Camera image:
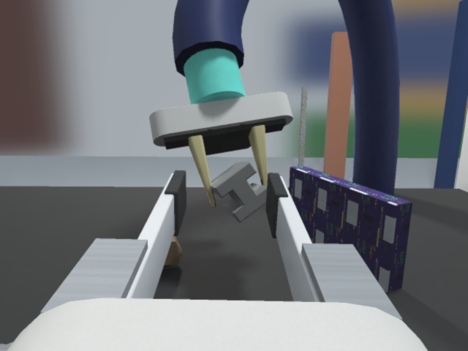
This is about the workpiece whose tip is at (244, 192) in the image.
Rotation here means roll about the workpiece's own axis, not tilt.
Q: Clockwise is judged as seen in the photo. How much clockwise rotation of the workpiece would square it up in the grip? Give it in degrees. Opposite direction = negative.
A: +26.1
